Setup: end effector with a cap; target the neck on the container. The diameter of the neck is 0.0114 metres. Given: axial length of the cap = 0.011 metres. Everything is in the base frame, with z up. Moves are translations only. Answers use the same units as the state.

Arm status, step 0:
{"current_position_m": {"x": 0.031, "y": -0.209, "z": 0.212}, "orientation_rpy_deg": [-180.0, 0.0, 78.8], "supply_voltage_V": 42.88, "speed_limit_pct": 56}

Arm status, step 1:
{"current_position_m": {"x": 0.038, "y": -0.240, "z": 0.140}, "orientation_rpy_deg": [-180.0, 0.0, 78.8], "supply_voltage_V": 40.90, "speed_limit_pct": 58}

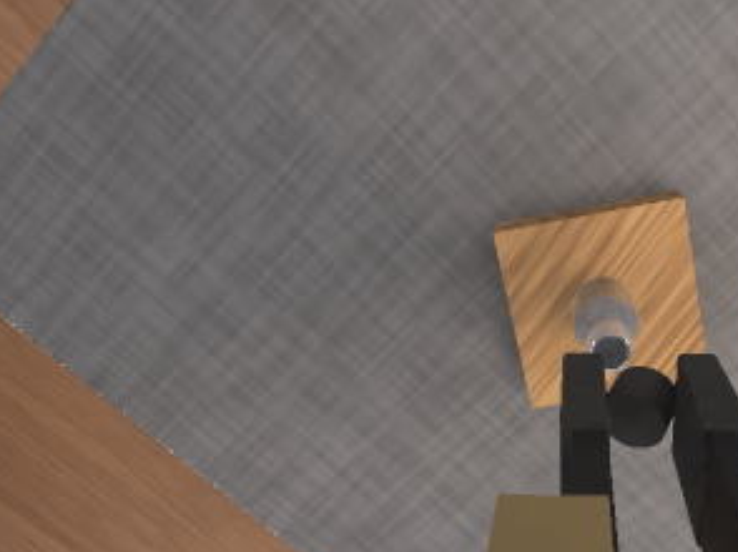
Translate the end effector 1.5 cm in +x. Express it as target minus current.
{"x": 0.015, "y": 0.000, "z": 0.000}
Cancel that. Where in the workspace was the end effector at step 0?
{"x": 0.031, "y": -0.209, "z": 0.212}
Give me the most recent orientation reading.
[-180.0, 0.0, 78.8]
